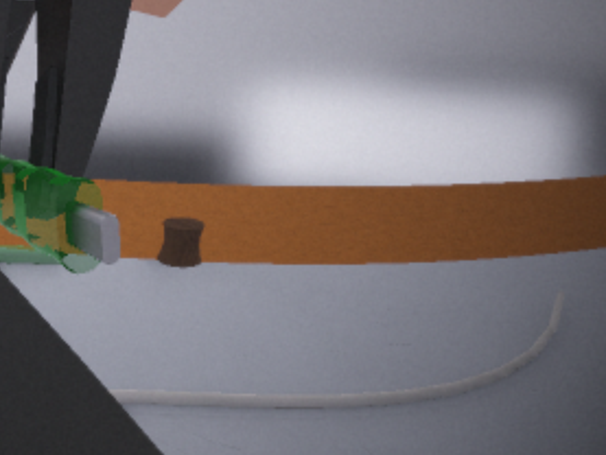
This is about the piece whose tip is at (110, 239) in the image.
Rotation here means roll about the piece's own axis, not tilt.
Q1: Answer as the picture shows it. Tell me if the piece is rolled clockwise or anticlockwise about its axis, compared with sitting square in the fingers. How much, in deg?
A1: 19.4° anticlockwise

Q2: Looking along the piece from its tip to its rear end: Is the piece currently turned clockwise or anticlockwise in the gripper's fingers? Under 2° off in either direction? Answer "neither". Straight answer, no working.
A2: Anticlockwise

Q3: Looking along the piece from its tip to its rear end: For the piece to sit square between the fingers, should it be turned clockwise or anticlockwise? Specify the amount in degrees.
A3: 19.4° clockwise

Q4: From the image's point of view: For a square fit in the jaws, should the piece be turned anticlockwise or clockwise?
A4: Clockwise
